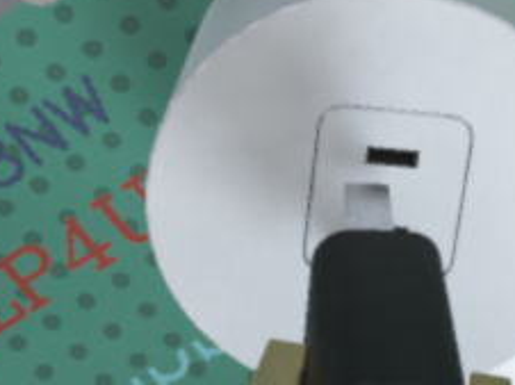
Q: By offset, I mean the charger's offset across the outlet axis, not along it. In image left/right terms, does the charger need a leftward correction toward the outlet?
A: No

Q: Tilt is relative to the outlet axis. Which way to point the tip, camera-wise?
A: Away from the camera.

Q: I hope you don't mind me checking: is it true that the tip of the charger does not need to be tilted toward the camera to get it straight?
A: Yes

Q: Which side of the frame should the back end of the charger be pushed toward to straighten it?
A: Left

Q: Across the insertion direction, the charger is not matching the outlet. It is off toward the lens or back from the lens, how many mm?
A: Back from the lens, 3.1 mm.

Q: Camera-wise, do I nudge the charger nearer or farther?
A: nearer

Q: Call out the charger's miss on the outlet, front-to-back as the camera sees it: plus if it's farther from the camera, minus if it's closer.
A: +3.1 mm
